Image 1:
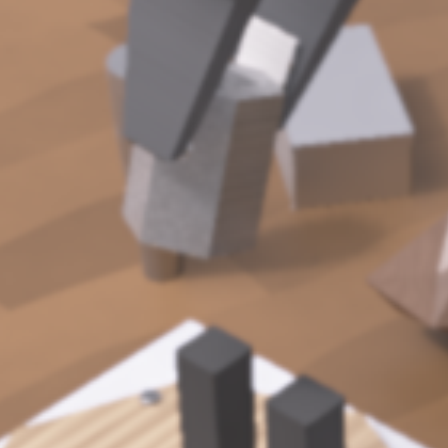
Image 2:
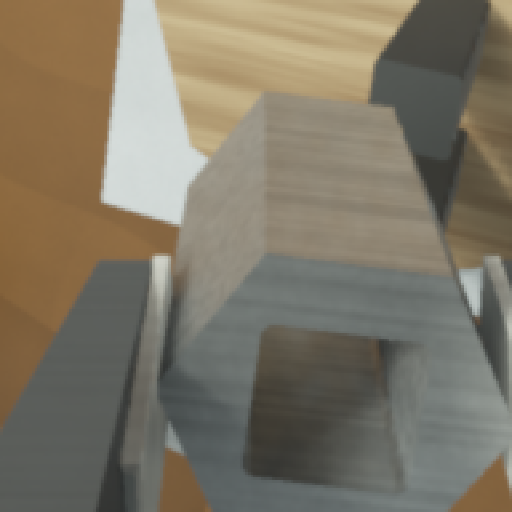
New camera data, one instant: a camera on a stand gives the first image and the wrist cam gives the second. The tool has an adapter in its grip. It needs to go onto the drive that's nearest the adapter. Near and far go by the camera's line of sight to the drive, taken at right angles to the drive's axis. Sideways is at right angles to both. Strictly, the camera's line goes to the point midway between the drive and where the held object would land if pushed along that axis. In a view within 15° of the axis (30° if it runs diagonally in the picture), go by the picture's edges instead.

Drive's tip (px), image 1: (213, 348)
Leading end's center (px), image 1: (188, 232)
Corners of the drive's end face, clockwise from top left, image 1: (171, 350), (213, 323), (255, 346), (213, 374)
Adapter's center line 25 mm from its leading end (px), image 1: (209, 116)
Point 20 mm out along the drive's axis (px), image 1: (208, 272)
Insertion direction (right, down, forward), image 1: [0.01, 0.79, 0.62]
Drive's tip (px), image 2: (411, 109)
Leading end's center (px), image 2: (312, 201)
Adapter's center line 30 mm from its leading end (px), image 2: (332, 381)
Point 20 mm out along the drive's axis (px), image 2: (386, 162)
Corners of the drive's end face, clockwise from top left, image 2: (375, 57), (463, 77), (448, 162), (361, 139)
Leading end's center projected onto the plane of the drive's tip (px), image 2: (371, 105)
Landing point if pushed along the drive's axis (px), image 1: (197, 362)
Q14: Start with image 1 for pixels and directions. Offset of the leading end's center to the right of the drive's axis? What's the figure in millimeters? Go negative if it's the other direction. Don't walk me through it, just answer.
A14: -3.6
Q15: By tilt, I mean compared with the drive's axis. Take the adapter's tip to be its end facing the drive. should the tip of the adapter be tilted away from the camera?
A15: yes
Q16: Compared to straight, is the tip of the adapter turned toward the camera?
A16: Yes
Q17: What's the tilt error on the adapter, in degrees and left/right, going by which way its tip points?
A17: 13.1° left
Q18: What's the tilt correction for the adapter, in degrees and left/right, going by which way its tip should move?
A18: 13.1° right
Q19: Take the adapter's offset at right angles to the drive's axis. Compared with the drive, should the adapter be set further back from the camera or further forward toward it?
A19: Further back
